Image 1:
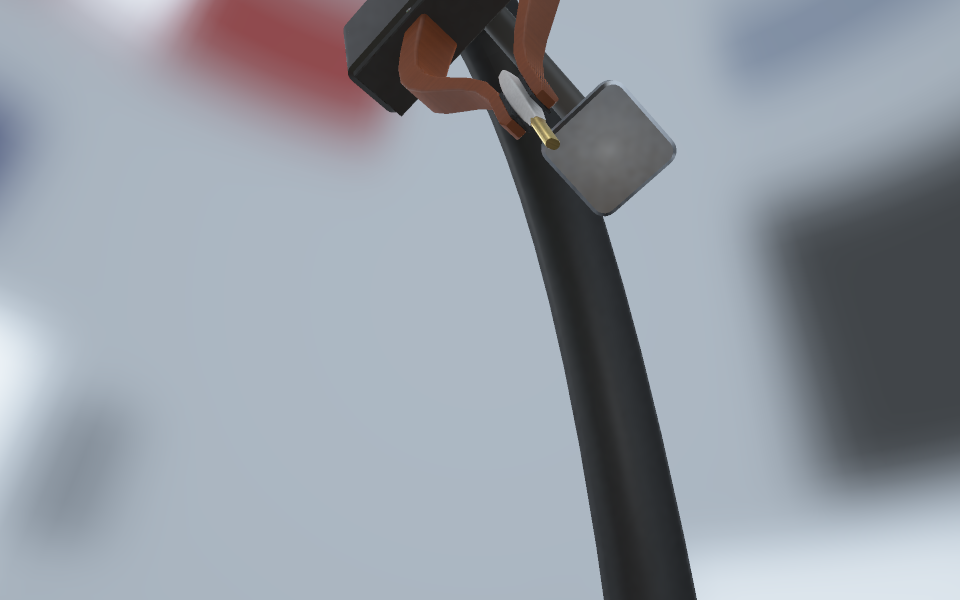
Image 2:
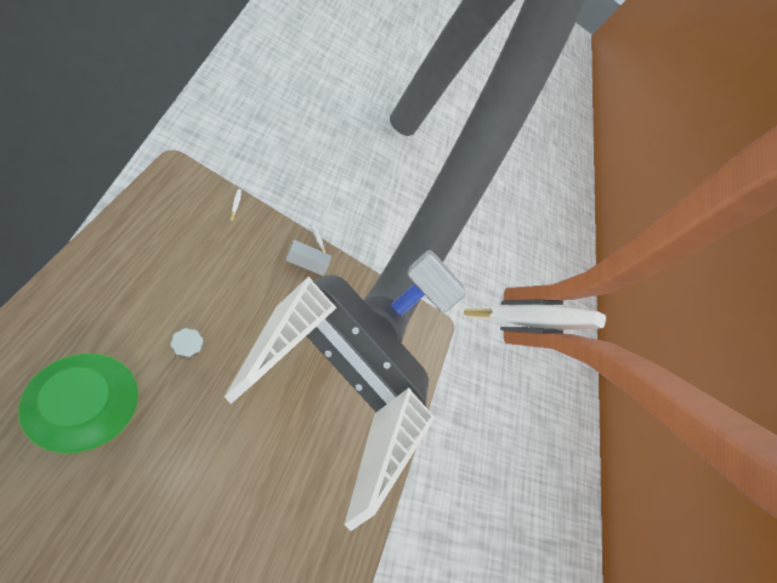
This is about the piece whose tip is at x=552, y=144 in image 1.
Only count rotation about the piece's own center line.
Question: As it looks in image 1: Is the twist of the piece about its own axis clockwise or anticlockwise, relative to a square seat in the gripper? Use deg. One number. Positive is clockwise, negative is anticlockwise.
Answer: -17

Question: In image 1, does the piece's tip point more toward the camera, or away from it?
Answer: Toward

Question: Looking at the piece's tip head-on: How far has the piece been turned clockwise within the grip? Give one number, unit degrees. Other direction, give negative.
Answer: -17
